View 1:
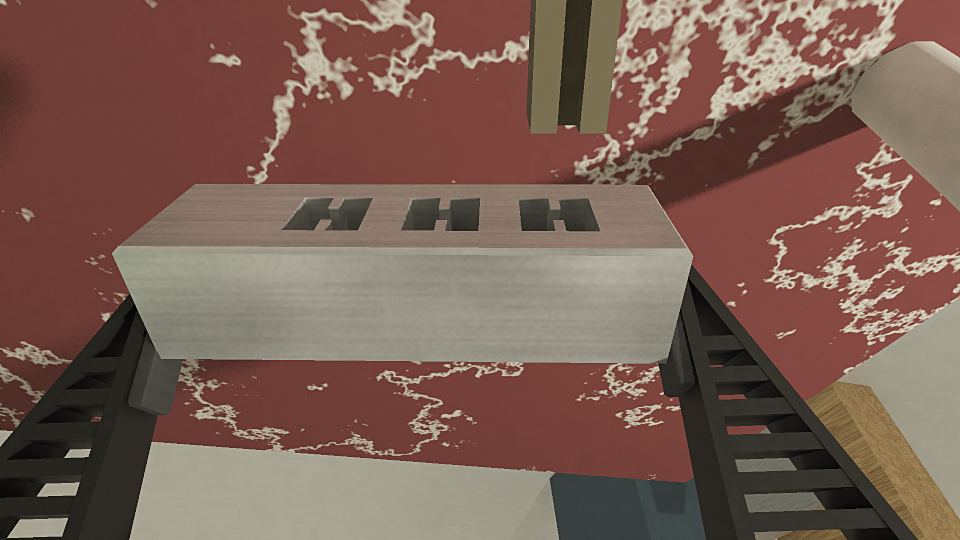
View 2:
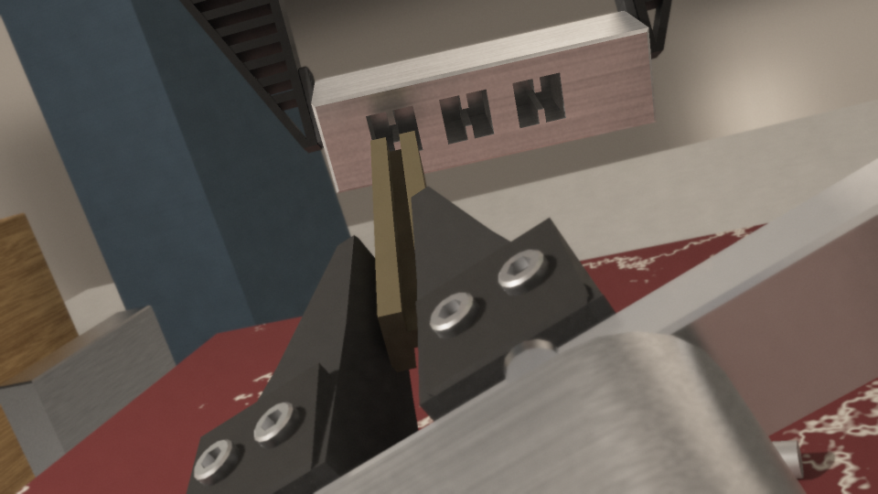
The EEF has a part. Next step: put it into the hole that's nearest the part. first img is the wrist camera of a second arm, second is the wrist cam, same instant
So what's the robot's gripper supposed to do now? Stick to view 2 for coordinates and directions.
It's lined up and straight, so push it straight in.
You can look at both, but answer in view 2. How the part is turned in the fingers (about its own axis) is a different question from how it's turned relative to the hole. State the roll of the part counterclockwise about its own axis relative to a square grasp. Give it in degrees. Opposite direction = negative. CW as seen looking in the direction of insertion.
-22.3
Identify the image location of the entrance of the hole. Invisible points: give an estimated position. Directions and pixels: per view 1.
[556, 213]
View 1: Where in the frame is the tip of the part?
[563, 122]
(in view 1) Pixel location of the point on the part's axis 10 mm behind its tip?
[570, 35]
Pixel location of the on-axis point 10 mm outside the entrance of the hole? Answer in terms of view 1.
[562, 143]
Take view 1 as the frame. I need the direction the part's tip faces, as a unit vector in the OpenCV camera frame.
[0.01, 0.84, 0.54]
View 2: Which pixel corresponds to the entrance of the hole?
[394, 133]
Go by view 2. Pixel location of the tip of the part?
[397, 156]
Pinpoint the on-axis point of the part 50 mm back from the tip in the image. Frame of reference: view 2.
[412, 277]
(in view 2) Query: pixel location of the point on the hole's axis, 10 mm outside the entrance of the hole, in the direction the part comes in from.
[396, 149]
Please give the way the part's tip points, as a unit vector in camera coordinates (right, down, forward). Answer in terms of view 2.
[-0.09, -0.45, 0.89]
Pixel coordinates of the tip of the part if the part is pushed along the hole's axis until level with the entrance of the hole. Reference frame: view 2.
[395, 135]
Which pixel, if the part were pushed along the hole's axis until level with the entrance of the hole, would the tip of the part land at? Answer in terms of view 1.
[556, 212]
